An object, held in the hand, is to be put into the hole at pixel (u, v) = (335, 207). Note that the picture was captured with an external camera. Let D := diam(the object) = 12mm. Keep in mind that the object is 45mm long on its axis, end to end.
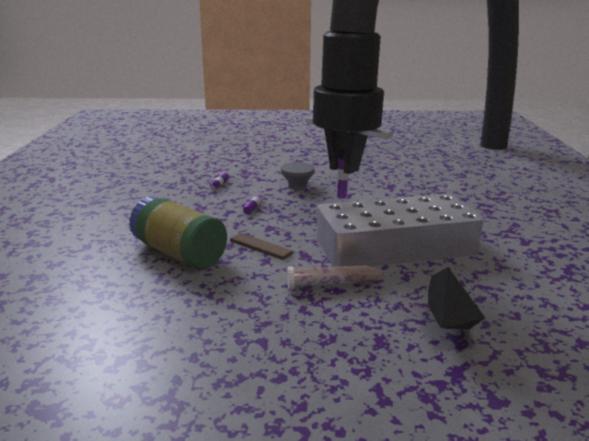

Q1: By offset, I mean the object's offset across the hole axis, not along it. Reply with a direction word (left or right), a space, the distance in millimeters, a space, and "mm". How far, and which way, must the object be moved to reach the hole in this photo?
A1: left 6.6 mm

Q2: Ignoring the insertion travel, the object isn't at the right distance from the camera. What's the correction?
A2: Bring it closer to the camera.
